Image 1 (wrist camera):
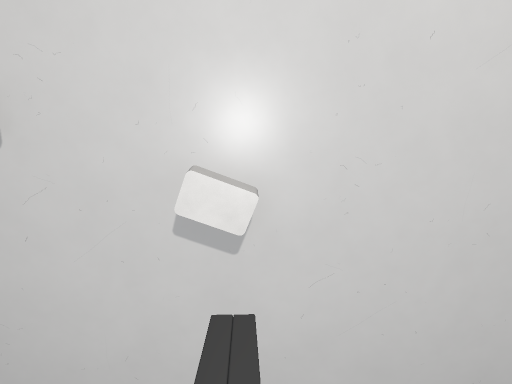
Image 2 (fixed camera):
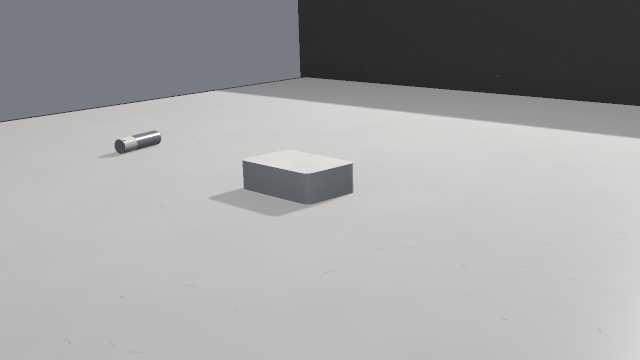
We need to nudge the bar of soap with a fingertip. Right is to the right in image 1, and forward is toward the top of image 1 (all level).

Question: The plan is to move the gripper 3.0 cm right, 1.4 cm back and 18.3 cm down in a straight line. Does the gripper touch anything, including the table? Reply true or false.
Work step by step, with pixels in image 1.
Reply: Path of the gripper's tip: (233, 325) to (273, 208)
Height above the table: 20.6 cm to 2.3 cm
Nothing is in the way.
Answer: false
